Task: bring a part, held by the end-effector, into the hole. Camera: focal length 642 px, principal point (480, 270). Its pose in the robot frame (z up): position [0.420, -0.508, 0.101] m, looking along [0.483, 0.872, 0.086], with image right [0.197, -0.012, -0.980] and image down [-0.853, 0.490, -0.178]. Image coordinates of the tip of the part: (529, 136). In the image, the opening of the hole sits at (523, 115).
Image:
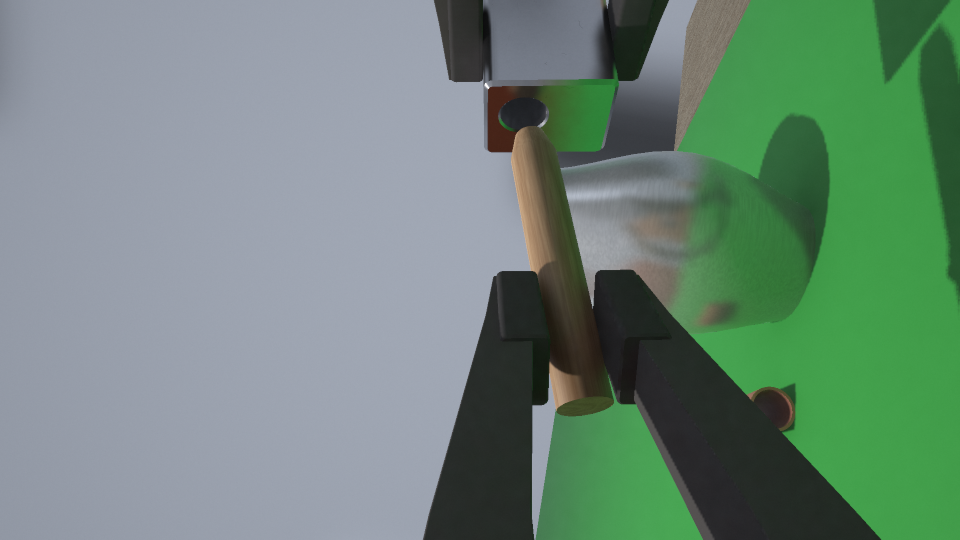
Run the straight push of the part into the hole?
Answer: Not yet. Swing the part's tail end 6° left, pivoting on its tip. Shift the part 1 mm left and 1 mm farther from the camera. Then push it straight in.

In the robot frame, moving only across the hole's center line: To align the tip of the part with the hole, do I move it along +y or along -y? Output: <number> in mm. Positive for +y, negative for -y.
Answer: 1

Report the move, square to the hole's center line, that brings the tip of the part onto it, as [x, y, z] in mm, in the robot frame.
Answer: [-0.3, 0.9, 1.2]

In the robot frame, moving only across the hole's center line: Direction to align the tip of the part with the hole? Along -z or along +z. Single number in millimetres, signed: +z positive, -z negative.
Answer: 1
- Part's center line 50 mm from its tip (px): (561, 291)
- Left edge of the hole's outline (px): (500, 117)
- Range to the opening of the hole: 19.1 cm
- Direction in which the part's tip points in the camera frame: [-0.12, -0.86, 0.50]
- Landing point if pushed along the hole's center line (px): (528, 113)
